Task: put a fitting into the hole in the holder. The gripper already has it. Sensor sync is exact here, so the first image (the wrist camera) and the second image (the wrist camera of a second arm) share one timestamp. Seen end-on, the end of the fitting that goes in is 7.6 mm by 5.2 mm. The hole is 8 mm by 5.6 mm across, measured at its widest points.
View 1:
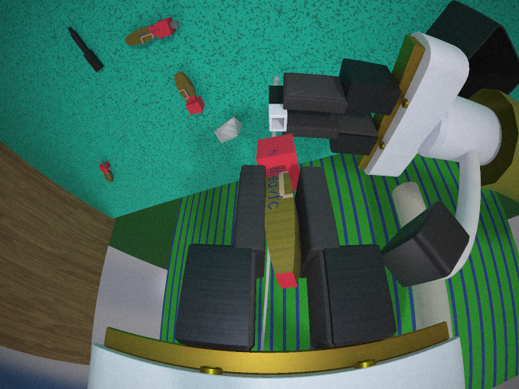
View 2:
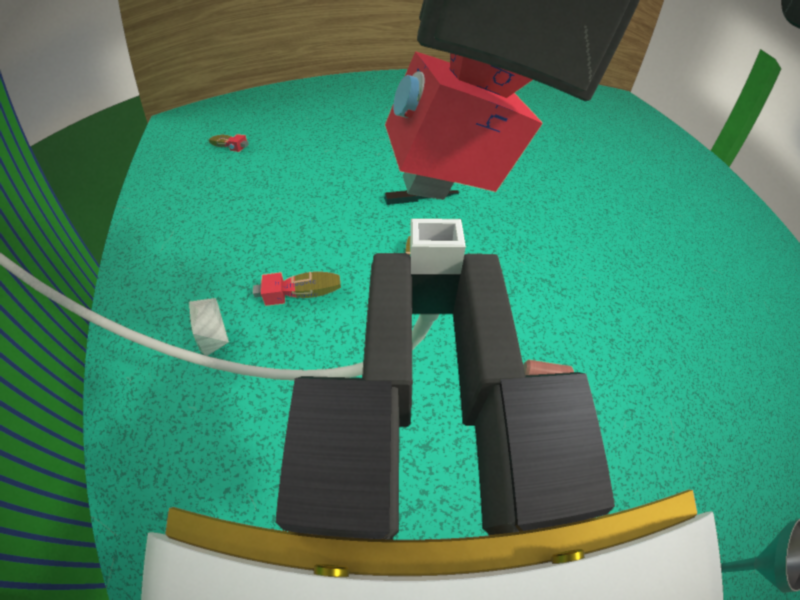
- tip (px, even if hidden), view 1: [278, 145]
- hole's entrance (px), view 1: [278, 124]
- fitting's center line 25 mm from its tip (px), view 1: [280, 178]
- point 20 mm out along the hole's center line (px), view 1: [278, 156]
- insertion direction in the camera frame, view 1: [0.02, -0.89, 0.46]
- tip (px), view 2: [422, 188]
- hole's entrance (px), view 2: [437, 231]
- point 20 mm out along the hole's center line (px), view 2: [444, 147]
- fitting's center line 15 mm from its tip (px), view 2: [457, 122]
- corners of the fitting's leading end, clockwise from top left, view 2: [401, 177], [436, 183], [443, 200], [407, 194]
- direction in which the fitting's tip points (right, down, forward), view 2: [-0.35, 0.55, 0.76]
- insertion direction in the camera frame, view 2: [0.00, 0.60, 0.80]
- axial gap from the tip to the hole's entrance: 11 mm
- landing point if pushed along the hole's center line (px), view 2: [421, 231]
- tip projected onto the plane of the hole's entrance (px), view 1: [277, 128]

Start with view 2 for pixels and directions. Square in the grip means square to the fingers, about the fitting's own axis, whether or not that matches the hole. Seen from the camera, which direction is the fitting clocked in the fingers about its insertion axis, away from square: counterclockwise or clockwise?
counterclockwise

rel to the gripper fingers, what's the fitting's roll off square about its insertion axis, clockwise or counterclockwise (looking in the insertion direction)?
counterclockwise

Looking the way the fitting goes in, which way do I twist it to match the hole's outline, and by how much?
Clockwise, 12°

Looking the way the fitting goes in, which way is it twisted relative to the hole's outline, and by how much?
Counterclockwise, 12°

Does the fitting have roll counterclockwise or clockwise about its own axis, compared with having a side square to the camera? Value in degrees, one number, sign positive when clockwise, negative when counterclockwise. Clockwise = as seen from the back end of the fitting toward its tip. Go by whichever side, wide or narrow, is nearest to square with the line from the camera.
-29

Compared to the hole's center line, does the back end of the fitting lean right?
yes

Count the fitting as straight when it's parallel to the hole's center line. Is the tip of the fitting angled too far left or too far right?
Too far left

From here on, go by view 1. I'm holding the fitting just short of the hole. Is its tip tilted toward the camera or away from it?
Away from the camera.

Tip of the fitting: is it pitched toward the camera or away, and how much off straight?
Away, 21°
